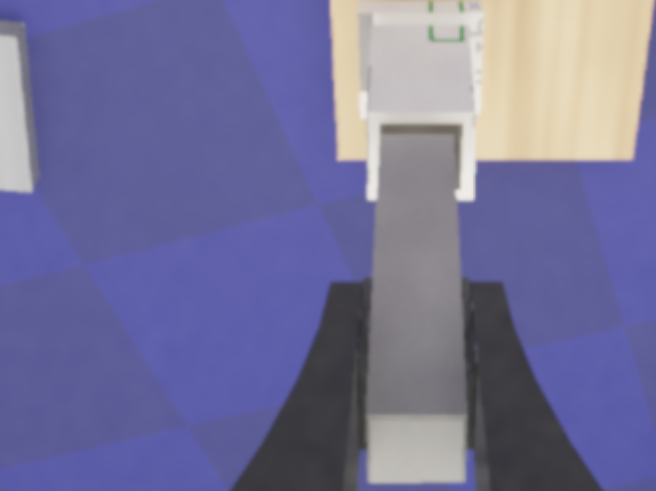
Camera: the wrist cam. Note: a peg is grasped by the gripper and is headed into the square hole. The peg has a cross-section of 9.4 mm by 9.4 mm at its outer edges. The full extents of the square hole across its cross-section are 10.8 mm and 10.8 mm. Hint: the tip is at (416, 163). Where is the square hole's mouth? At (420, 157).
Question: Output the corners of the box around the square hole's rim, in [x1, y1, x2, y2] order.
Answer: [378, 122, 463, 190]
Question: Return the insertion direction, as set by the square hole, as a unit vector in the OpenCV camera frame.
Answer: [-0.01, -0.56, 0.83]
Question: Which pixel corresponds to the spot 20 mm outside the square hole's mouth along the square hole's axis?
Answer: (421, 257)
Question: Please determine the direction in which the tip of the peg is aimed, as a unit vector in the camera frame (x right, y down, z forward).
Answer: [-0.01, -0.56, 0.83]
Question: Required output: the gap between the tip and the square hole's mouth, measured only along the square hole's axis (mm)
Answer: 1.3 mm
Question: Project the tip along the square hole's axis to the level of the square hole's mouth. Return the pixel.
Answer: (416, 157)
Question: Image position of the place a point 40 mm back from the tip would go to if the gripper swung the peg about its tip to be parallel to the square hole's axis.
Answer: (416, 396)
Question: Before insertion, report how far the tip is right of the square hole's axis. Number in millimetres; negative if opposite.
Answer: -0.6
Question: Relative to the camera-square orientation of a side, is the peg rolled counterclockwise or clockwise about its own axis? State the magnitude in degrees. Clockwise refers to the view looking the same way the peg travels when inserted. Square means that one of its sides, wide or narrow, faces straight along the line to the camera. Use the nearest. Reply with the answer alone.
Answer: 0°
